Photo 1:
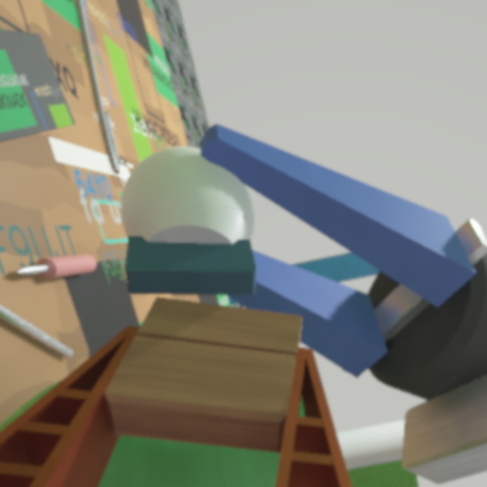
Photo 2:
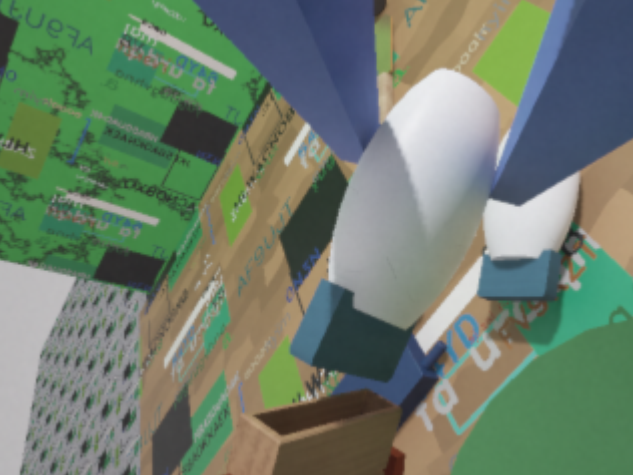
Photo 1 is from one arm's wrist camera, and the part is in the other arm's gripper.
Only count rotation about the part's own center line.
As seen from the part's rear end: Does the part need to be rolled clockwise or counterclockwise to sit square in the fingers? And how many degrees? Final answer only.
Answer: 29° counterclockwise
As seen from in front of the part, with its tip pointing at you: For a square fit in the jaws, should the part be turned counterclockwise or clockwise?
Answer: Clockwise
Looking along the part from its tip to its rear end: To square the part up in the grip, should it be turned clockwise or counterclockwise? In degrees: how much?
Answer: 29° clockwise
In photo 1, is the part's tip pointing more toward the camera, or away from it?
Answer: Toward
